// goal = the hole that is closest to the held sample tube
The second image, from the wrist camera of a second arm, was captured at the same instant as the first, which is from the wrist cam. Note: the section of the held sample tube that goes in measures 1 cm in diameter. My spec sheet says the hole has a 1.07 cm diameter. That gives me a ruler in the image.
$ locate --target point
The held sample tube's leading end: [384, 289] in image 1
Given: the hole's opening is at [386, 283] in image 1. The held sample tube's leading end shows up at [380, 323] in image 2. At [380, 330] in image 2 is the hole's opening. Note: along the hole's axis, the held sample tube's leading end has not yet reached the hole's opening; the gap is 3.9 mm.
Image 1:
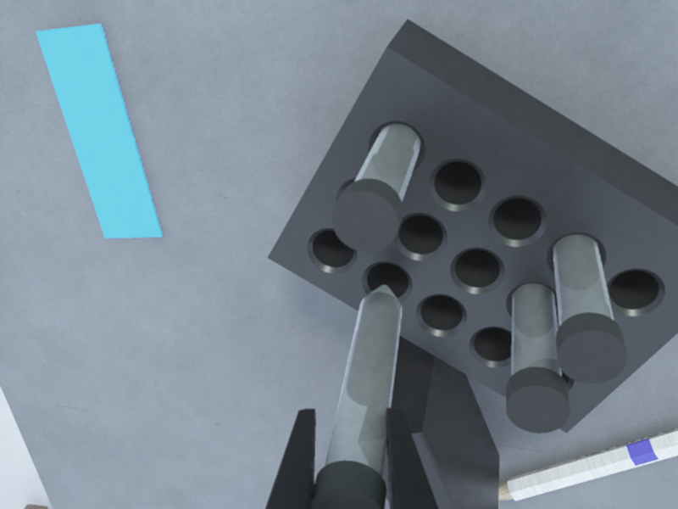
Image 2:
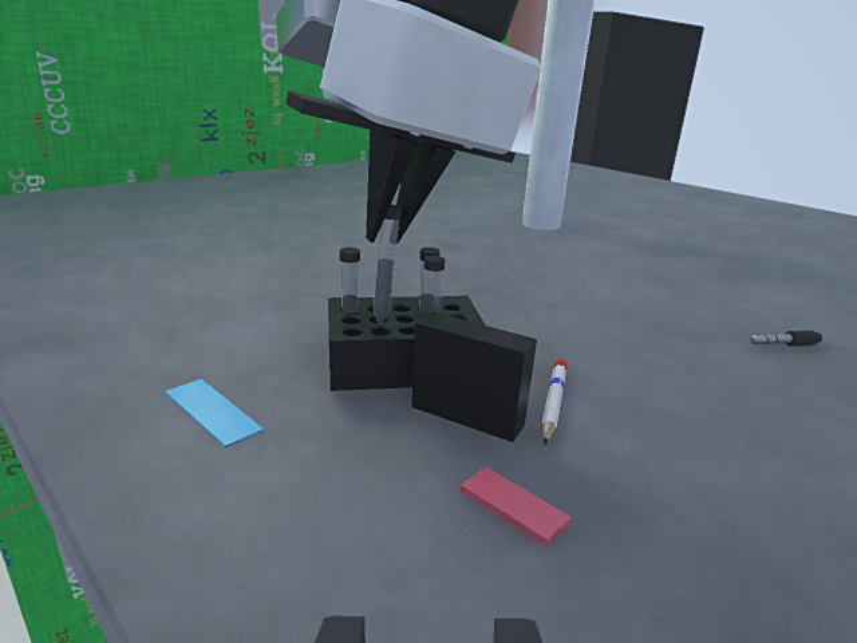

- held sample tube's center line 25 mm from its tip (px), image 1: [373, 352]
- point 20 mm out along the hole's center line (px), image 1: [372, 329]
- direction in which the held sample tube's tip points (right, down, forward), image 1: [0.15, -0.49, 0.86]
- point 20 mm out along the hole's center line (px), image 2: [381, 297]
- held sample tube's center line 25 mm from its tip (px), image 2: [384, 281]
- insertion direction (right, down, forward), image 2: [-0.05, 0.91, 0.41]
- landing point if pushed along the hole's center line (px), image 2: [380, 329]
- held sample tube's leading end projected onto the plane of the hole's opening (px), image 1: [387, 281]

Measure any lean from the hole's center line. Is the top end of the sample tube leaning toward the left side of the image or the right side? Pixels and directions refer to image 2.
Right side

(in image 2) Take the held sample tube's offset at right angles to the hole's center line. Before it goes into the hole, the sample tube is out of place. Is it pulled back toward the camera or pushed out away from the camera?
Pushed out

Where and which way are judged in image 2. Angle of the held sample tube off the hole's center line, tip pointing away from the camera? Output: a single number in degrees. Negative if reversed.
-2

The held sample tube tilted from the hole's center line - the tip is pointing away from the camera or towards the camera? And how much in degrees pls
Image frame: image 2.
2° towards

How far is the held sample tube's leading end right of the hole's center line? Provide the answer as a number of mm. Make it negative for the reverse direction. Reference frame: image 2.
0
